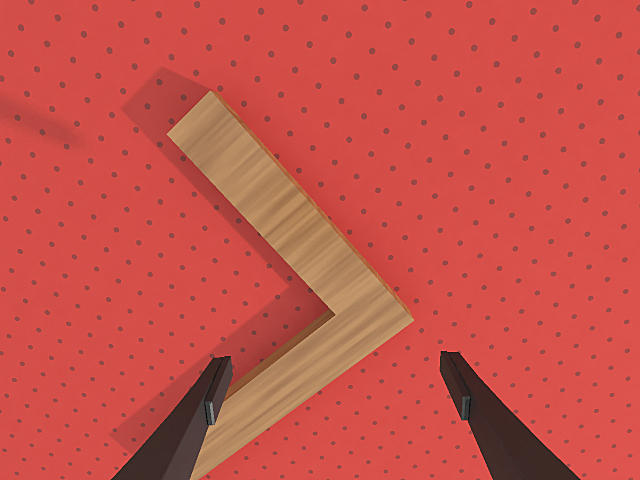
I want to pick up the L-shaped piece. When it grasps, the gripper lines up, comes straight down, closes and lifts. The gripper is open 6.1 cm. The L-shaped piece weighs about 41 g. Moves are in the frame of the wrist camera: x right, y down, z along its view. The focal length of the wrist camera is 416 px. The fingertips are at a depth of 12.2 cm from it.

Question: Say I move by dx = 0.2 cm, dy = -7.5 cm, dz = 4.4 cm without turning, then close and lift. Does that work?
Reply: No
